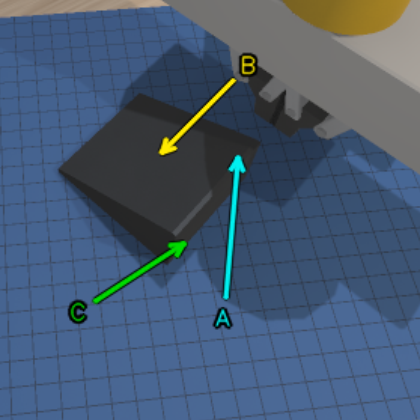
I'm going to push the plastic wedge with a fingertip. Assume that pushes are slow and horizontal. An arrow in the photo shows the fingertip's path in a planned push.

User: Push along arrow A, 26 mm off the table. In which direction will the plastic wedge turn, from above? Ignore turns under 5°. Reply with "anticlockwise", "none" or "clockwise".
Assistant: anticlockwise

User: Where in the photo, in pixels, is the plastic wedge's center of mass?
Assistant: (169, 175)

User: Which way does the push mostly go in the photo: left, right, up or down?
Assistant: up

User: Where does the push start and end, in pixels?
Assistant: From (225, 297) to (238, 158)
